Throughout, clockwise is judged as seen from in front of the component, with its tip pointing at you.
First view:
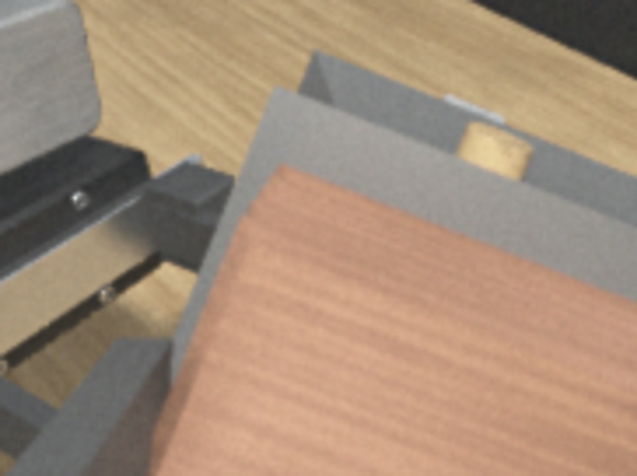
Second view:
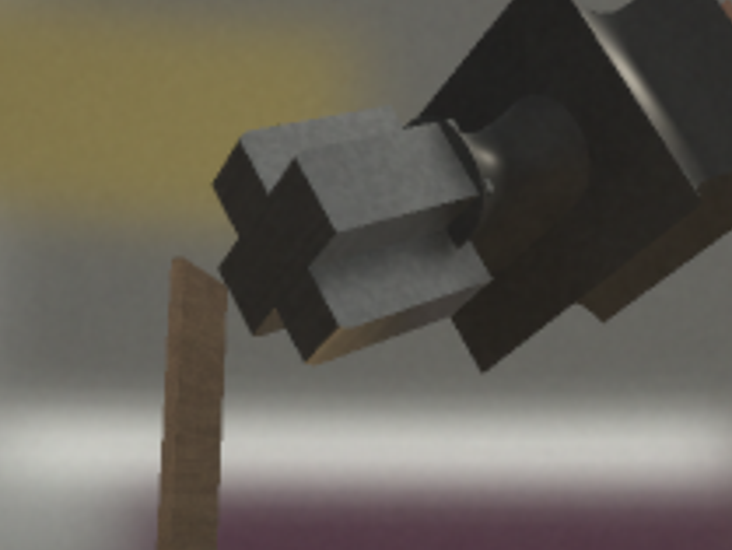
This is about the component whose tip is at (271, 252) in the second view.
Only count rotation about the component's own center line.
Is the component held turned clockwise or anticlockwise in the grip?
anticlockwise
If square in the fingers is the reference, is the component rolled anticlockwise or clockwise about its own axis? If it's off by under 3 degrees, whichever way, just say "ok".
anticlockwise
